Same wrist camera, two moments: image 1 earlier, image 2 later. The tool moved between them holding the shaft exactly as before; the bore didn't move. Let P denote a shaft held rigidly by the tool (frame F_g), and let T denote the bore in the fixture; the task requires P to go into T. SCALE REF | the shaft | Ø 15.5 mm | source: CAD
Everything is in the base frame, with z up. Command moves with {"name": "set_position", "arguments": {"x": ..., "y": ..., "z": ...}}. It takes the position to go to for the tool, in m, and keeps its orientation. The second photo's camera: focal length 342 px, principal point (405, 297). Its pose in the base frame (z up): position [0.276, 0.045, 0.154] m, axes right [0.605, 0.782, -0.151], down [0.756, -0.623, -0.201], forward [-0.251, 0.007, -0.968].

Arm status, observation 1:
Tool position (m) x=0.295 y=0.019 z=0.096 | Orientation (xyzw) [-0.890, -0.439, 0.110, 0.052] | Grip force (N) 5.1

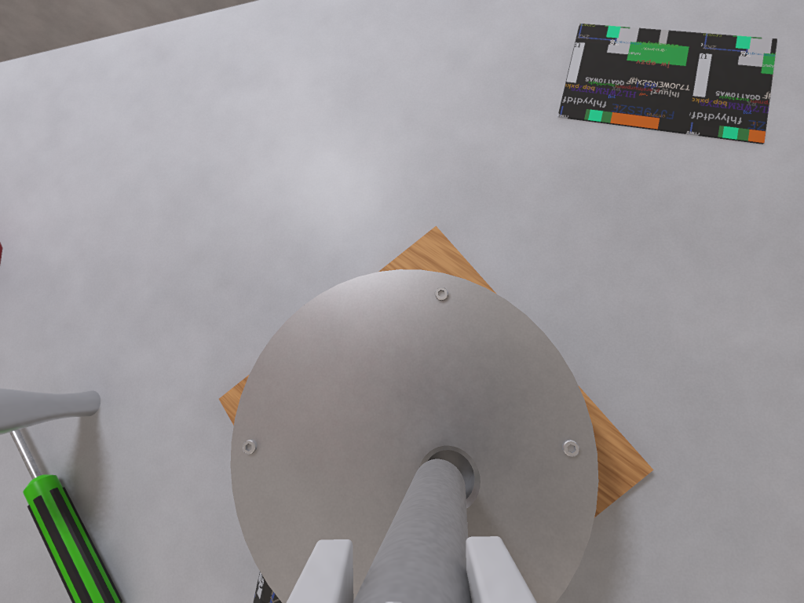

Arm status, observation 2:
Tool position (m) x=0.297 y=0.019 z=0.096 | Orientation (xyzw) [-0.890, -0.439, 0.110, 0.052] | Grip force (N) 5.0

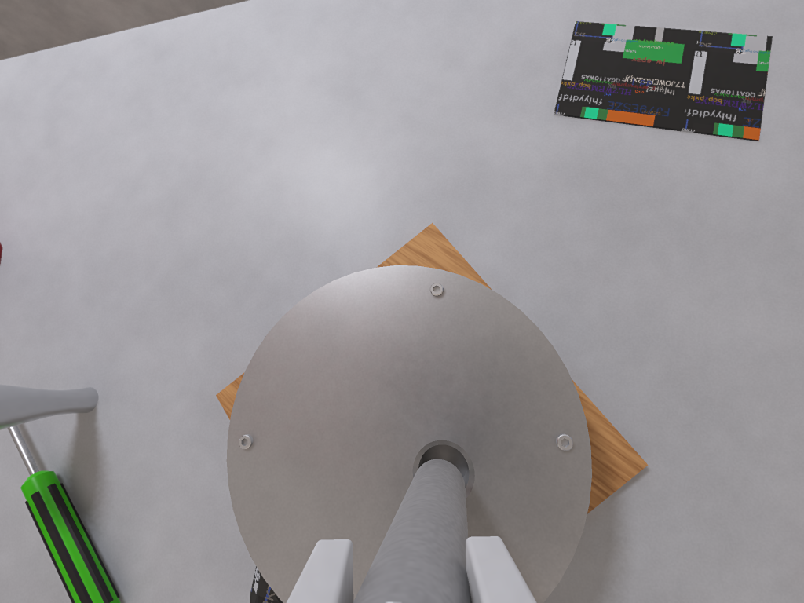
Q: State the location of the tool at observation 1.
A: x=0.295 y=0.019 z=0.096

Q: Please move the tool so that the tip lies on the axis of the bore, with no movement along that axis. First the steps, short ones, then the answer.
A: Now at x=0.297 y=0.019 z=0.096
Move by x=-0.001 y=0.002 z=0.000
x: 0.297 - 0.001 = 0.296
y: 0.019 + 0.002 = 0.021
z: 0.096 + 0.000 = 0.096
So: {"name": "set_position", "arguments": {"x": 0.296, "y": 0.021, "z": 0.096}}

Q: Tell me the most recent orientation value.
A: [-0.890, -0.439, 0.110, 0.052]

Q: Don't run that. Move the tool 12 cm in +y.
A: {"name": "set_position", "arguments": {"x": 0.297, "y": 0.139, "z": 0.096}}
